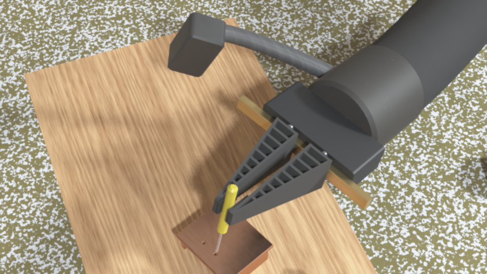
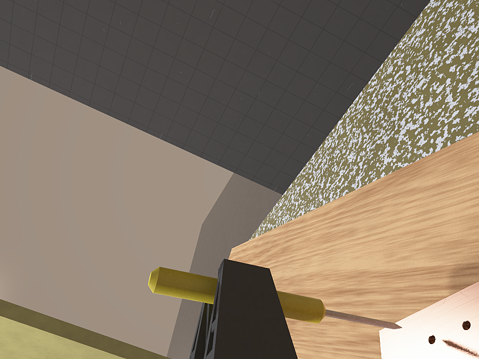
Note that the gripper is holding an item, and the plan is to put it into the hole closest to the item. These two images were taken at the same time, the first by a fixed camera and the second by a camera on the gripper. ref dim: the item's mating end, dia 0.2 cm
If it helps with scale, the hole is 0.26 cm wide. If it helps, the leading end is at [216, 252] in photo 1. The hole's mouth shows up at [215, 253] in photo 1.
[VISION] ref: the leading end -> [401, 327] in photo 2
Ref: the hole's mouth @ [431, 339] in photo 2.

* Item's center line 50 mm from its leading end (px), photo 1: [226, 214]
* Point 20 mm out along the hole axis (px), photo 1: [215, 240]
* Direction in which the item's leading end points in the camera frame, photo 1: [-0.16, 0.65, 0.75]
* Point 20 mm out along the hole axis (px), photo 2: [379, 318]
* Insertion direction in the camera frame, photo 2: [0.90, 0.41, 0.18]
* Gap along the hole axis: 8.5 mm
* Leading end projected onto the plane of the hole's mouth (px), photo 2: [422, 336]
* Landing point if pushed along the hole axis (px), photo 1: [216, 258]
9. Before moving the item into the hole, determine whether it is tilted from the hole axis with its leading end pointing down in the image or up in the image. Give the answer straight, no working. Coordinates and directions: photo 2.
Up
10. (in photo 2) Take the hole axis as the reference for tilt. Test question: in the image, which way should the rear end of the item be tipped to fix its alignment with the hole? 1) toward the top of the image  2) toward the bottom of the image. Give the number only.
1
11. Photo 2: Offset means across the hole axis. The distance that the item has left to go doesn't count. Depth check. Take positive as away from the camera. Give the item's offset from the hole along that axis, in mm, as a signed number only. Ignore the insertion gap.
+4.0
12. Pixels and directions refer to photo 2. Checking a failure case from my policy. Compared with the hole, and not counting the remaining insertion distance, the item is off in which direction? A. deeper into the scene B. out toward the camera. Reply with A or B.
A
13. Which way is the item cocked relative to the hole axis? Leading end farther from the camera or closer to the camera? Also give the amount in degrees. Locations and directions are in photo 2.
Farther, 1°
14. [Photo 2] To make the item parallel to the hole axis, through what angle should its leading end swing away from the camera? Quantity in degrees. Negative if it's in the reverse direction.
-1
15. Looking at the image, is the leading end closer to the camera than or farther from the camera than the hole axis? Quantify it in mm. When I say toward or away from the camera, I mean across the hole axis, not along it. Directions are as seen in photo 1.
Closer, 3.9 mm
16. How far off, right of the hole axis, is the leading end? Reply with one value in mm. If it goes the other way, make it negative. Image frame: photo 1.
0.5
